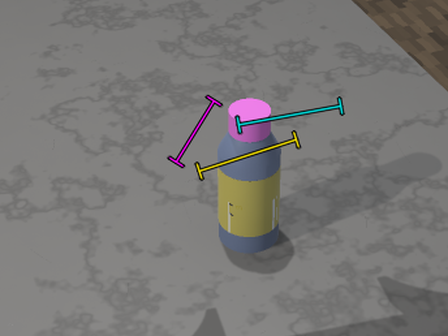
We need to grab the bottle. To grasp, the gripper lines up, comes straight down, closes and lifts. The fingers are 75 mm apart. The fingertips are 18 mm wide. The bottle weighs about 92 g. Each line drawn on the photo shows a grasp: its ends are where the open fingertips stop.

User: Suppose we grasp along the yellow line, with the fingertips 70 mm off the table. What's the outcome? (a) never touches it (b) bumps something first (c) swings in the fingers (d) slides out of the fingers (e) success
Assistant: e
